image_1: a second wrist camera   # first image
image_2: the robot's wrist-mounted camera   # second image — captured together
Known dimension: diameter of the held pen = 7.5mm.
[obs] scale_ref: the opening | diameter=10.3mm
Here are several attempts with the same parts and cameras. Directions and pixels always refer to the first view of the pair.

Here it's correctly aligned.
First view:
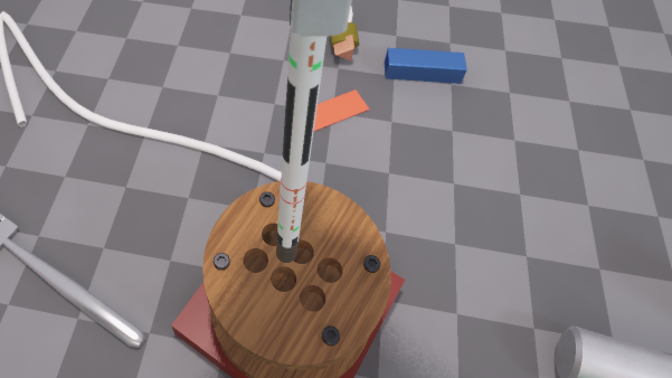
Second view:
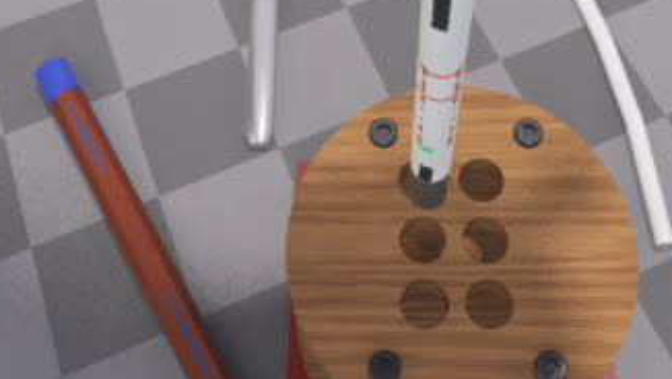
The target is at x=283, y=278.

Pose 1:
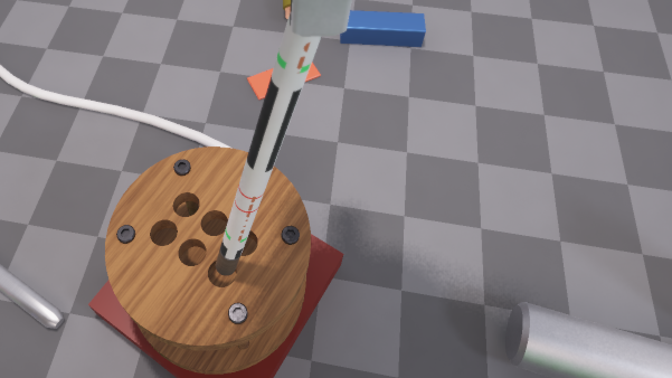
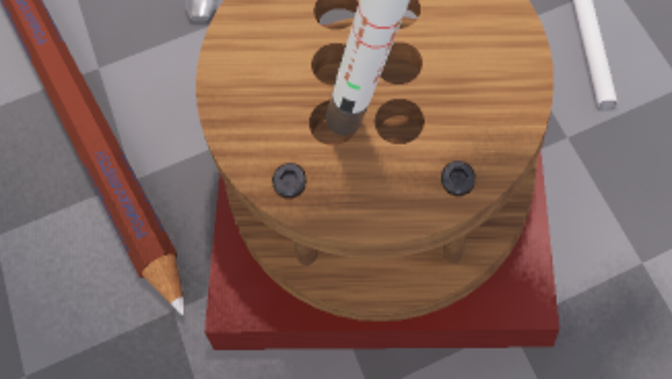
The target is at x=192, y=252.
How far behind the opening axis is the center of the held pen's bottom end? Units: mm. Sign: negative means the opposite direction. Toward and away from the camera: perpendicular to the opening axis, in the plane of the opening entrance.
-9.3
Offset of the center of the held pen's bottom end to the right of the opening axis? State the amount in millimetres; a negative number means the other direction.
10.2

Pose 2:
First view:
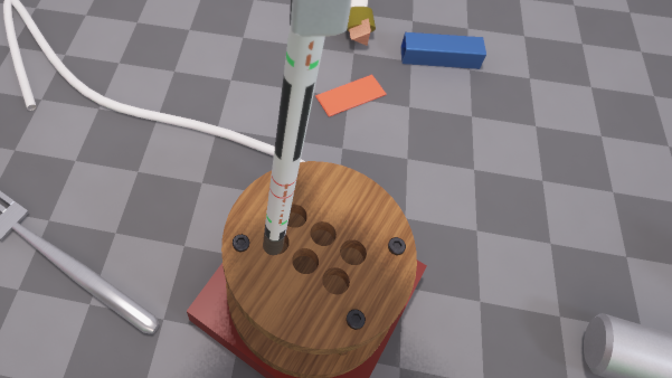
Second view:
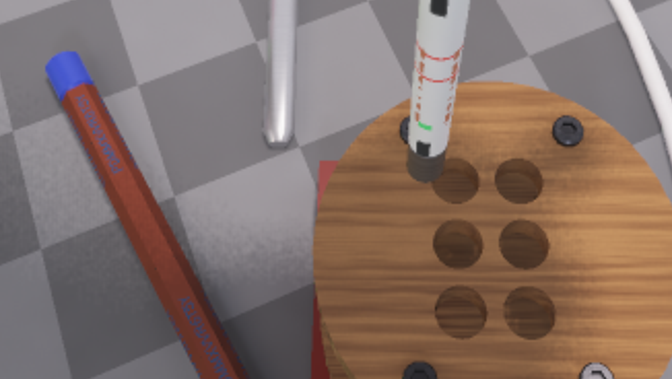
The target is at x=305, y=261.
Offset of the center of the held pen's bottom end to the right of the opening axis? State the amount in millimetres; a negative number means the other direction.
-12.9

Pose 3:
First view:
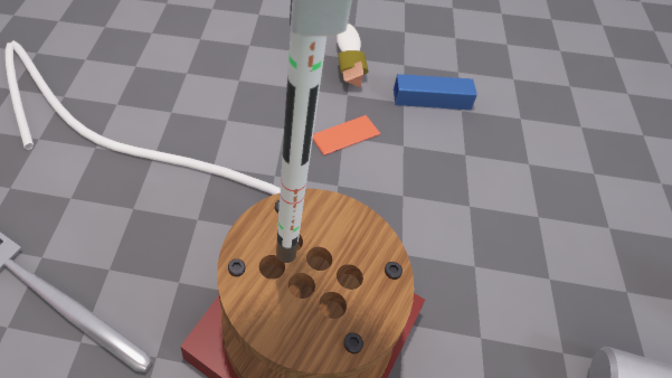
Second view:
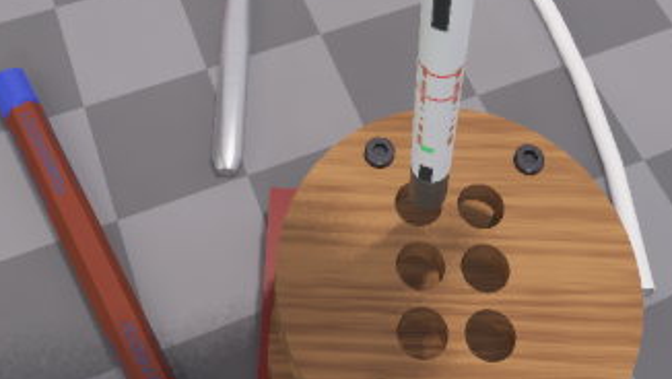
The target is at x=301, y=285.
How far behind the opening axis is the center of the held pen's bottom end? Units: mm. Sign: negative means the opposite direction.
2.6
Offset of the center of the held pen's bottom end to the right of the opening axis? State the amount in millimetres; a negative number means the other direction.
-7.0
